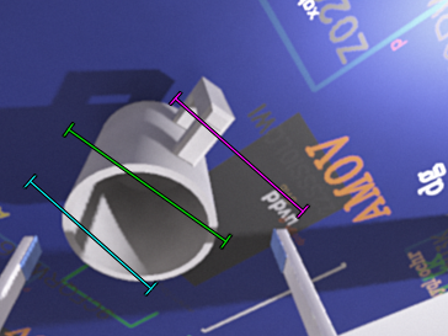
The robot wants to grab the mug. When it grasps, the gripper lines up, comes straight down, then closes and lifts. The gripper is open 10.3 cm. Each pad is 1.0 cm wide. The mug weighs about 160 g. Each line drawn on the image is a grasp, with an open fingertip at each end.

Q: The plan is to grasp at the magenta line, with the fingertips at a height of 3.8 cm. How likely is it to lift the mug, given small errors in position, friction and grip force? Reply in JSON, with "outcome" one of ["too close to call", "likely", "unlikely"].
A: {"outcome": "likely"}
